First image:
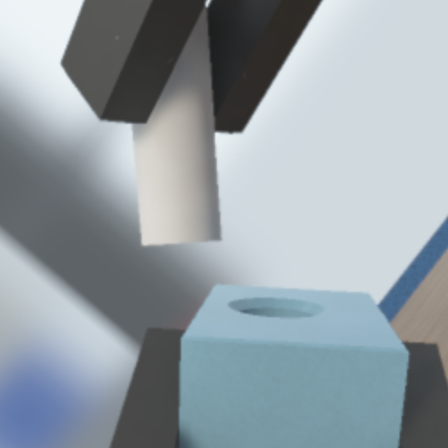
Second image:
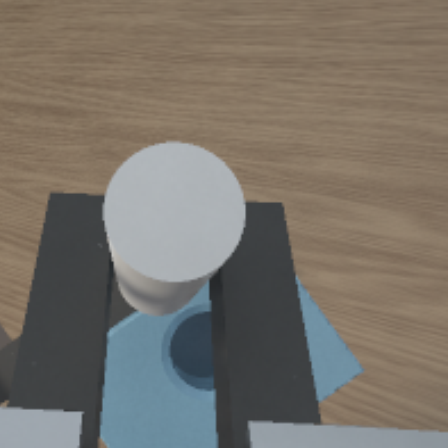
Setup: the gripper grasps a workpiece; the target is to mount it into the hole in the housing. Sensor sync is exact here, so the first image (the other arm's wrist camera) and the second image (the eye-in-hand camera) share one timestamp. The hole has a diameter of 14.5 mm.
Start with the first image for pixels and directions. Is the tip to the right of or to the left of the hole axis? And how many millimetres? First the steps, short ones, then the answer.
Tip at [182, 242], hole at [277, 307]
Gap along the axis ≈ 10.4 mm
Pushed straight in, it lands at [181, 300]
Its miss has a component of 96.1 px to the left
Scale that way ≈ 5.54 px/mm
Offset = 96.1 / 5.54 = 17.3 mm
Answer: 17.3 mm left
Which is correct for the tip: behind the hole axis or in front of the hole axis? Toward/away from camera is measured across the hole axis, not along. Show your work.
Tip at [182, 242], hole at [277, 307]
Gap along the axis ≈ 10.4 mm
Pushed straight in, it lands at [181, 300]
Its miss has a component of 2.3 px away from the viewer
Scale that way ≈ 1.08 px/mm
Offset = 2.3 / 1.08 = 2.1 mm
Answer: behind
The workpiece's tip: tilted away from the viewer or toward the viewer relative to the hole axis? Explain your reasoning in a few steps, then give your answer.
If it were straight, the workpiece would be seen about 84° from end-on
It's seen about 90° from end-on
Its rear end leans 90 - 84 = 6° away from the viewer, so its tip points toward the viewer
Answer: toward
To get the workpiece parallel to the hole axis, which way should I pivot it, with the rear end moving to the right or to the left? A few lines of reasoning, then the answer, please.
Tip at [182, 242]
20 mm back along its center line: [173, 125]
If it were straight, that would be at [184, 123]
The difference has a component of 12.3 px to the left
At about 5.88 px/mm, that's 12.3 / 5.88 = 2.1 mm
Its rear end leans asin(2.1 / 20) = 6° that way, so its tip points to the right
Answer: right
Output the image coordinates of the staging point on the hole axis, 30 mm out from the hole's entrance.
[287, 131]
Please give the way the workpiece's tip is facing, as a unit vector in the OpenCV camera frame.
[0.06, 0.98, 0.18]
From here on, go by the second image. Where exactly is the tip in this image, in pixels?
[158, 274]
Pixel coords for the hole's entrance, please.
[209, 352]
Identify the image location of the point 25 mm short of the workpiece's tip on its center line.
[162, 256]
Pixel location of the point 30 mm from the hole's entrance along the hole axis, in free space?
[226, 379]
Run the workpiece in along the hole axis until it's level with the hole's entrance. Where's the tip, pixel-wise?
[156, 272]
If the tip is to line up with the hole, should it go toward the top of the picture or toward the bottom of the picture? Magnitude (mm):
14.6 mm down
